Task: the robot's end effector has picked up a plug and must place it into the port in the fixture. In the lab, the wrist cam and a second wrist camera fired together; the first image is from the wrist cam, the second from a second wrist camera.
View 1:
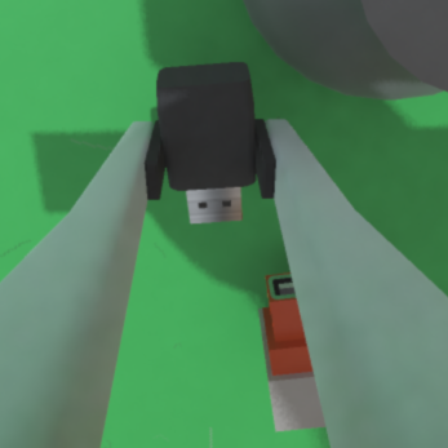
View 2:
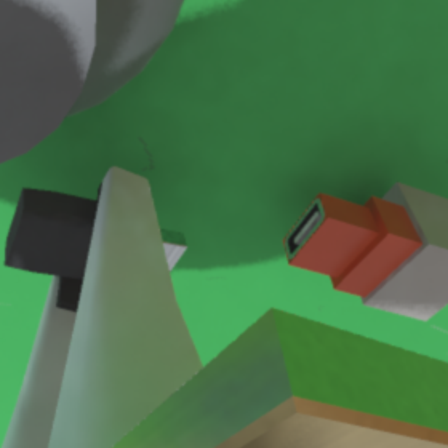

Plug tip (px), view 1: (216, 215)
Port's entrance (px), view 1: (298, 284)
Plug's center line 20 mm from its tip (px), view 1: (209, 146)
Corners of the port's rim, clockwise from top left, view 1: (271, 279), (321, 273), (326, 290), (275, 296)
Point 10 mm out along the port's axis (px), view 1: (295, 252)
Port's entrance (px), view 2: (303, 229)
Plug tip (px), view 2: (174, 256)
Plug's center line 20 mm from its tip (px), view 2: (93, 242)
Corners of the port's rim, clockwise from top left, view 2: (317, 202), (322, 217), (290, 255), (287, 240)
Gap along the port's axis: 0.0243 m
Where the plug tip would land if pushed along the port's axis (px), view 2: (266, 279)
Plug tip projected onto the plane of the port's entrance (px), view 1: (230, 296)
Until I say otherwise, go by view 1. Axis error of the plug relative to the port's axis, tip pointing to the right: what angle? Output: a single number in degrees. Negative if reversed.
-5
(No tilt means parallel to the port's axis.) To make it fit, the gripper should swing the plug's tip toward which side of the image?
Right
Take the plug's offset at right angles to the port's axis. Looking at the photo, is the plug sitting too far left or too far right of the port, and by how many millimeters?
Too far left, 17.2 mm
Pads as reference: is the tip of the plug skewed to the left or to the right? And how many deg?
Right, 3°
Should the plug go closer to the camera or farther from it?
Farther
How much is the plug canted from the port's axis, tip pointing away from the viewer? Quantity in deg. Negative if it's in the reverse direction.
+10
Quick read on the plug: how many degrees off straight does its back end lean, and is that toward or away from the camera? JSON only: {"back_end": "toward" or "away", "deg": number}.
{"back_end": "toward", "deg": 10}
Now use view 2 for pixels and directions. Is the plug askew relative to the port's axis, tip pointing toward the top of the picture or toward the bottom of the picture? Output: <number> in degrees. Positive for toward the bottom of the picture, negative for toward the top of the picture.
-3
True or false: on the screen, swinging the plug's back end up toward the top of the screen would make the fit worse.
False
